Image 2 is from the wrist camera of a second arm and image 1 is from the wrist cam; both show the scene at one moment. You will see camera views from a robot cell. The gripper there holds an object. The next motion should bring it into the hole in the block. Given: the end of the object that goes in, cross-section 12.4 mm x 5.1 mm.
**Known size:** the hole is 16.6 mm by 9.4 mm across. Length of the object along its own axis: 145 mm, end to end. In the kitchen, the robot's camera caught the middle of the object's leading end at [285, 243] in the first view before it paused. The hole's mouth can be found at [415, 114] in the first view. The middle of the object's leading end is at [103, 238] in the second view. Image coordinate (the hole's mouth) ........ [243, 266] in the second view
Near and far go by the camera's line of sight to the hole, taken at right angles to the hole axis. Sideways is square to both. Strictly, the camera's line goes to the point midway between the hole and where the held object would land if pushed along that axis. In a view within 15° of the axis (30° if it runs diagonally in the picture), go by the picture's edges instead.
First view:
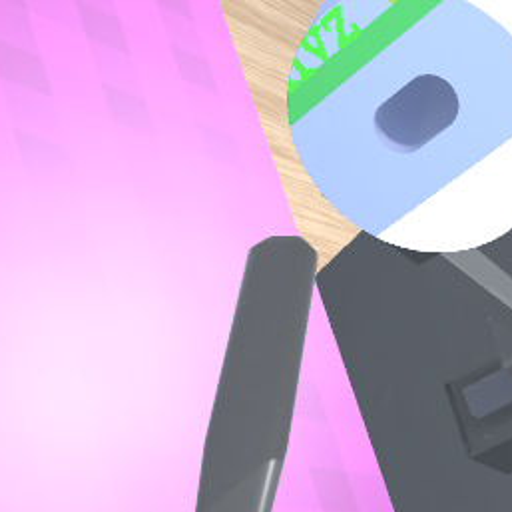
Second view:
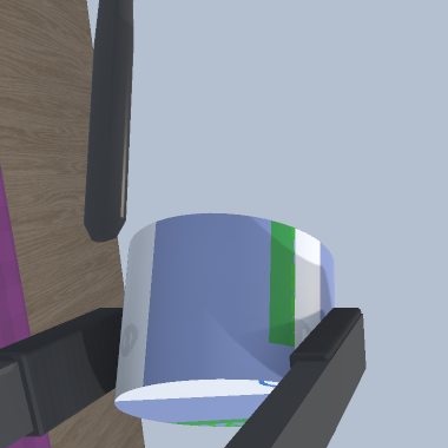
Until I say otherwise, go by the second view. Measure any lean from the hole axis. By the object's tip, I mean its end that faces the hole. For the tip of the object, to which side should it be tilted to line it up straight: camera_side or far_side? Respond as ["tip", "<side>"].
["tip", "camera_side"]

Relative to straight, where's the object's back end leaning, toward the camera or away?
It's leaning toward the camera.

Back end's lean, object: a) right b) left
b

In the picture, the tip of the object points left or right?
right

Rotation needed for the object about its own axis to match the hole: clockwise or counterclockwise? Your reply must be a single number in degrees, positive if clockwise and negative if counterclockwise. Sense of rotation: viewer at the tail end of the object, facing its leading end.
-35

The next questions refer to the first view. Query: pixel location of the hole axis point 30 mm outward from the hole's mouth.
[391, 198]

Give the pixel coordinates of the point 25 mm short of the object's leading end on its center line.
[268, 331]

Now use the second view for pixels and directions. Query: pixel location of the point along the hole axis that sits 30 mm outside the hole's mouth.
[247, 162]

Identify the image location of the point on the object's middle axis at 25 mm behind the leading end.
[108, 143]

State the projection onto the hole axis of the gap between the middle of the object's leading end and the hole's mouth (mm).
7.5

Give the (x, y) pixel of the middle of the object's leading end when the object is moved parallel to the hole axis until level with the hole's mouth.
[100, 266]

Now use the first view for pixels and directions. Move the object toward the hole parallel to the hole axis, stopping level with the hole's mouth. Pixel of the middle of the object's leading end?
[294, 223]

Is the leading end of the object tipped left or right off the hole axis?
Left

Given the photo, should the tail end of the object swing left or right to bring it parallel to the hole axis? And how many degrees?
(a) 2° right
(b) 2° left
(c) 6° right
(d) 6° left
d
